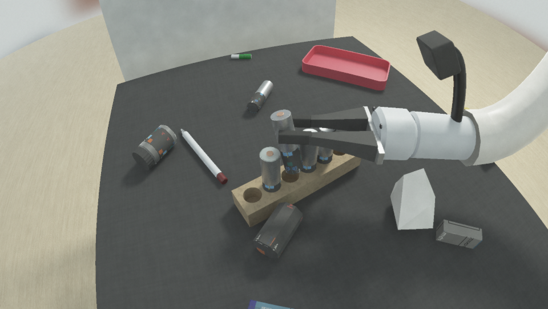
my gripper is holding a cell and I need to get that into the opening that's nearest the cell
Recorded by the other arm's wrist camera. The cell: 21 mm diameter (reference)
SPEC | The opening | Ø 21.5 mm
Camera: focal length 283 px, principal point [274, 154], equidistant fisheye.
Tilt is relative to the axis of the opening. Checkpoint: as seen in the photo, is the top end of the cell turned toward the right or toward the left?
left
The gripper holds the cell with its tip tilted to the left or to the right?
The tip is tilted to the right.
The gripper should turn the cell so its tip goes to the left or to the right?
So the tip goes to the left.
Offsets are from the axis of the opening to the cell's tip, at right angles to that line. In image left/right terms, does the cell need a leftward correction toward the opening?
Yes
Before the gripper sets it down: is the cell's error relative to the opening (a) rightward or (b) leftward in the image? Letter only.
a
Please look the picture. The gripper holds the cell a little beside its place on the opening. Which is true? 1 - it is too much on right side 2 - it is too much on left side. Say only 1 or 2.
1
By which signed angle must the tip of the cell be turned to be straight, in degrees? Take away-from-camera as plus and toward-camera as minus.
+9.4°
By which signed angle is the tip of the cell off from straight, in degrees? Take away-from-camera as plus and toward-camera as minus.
-9.4°
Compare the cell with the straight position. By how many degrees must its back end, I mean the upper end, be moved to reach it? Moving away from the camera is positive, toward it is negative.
-9.4°
